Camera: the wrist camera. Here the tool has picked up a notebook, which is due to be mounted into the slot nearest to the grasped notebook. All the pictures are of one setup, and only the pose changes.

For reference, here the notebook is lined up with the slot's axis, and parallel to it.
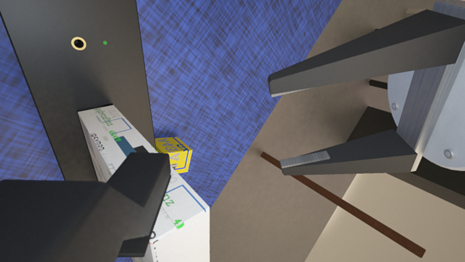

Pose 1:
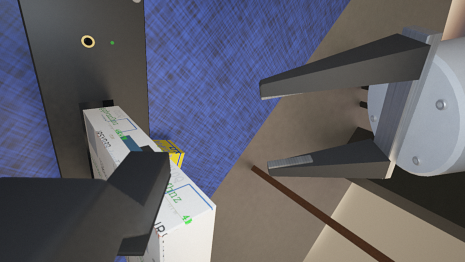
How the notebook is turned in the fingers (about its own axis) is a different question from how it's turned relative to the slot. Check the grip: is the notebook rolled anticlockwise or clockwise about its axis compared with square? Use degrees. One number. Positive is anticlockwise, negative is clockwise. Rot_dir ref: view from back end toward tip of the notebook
-5
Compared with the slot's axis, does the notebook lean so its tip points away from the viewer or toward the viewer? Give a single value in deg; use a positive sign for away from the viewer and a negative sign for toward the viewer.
0
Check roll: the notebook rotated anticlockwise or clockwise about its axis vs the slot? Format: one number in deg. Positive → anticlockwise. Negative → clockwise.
0
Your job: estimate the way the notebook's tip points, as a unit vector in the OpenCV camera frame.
[-0.65, -0.37, 0.66]

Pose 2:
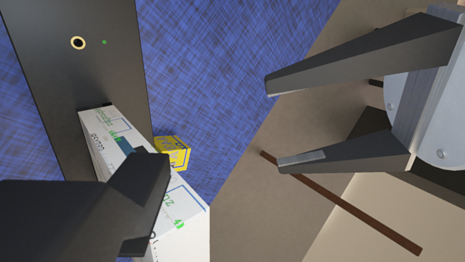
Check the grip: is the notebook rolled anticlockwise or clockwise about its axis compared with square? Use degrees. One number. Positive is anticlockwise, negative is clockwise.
0
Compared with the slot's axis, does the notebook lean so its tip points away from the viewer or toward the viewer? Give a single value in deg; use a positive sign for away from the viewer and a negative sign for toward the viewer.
1
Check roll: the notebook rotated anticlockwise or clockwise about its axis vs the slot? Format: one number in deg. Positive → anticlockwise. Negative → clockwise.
0
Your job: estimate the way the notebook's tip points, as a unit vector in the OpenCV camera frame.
[-0.65, -0.37, 0.66]

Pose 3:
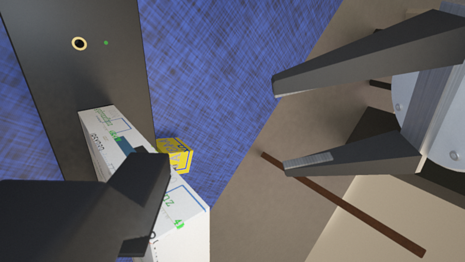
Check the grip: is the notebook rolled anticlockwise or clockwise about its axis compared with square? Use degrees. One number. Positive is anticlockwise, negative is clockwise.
0
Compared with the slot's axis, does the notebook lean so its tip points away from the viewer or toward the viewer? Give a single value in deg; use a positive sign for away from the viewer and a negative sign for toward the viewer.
0
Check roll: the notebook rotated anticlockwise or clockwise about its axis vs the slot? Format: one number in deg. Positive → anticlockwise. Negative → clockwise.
0
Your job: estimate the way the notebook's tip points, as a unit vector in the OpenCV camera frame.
[-0.65, -0.37, 0.66]
